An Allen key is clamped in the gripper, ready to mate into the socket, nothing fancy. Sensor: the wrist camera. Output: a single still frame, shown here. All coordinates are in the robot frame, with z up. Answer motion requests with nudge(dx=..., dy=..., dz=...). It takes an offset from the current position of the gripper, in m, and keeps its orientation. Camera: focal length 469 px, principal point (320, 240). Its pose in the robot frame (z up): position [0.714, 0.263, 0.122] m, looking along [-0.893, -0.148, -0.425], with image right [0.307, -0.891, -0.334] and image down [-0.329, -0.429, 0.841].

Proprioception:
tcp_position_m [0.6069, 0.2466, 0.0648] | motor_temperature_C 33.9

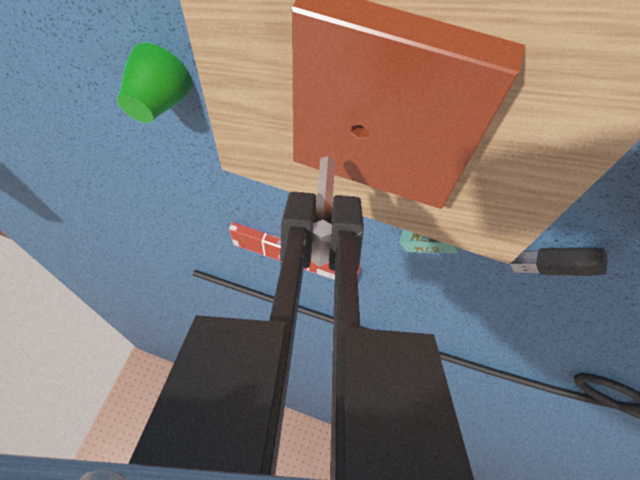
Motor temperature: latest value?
33.9 C
